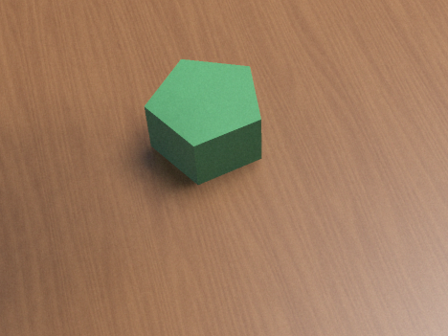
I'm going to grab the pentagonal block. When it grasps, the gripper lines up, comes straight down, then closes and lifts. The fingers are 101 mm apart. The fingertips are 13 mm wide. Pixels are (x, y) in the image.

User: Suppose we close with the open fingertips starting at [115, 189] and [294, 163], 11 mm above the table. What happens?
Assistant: It slips out as the fingers close.
